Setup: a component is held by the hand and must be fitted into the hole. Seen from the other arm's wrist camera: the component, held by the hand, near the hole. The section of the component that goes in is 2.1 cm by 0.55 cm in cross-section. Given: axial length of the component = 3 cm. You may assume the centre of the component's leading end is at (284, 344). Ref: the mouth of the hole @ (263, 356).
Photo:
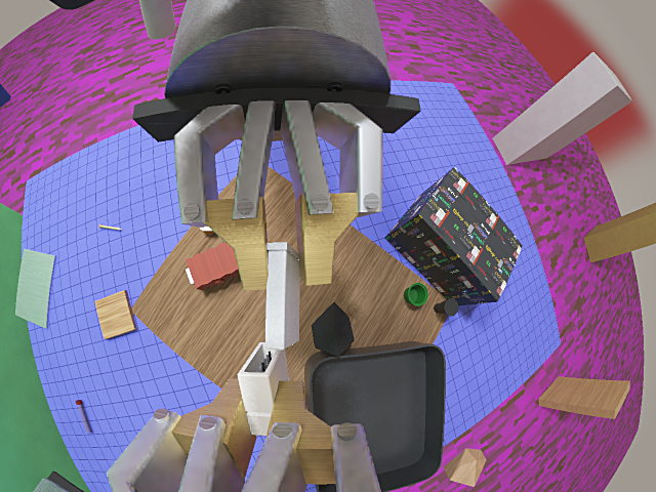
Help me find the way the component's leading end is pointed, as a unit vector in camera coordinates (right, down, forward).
[-0.01, 0.97, -0.22]

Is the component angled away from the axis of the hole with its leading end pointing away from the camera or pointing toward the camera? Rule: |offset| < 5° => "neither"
Toward

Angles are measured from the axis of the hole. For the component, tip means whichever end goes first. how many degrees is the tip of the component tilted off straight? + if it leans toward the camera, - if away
+13.7°

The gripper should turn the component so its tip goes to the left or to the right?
So the tip goes to the right.

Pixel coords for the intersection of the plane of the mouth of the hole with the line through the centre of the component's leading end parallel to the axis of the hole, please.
(285, 354)

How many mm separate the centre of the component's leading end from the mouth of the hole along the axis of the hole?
3.4 mm

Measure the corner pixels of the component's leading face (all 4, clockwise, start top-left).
(264, 348), (283, 340), (299, 341), (284, 350)

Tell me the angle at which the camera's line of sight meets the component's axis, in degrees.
81.9°

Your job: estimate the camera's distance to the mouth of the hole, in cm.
8.7 cm

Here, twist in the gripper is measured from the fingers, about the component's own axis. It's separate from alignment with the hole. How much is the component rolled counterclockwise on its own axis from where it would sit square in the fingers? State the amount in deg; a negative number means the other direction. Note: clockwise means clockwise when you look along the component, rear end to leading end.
-15.8
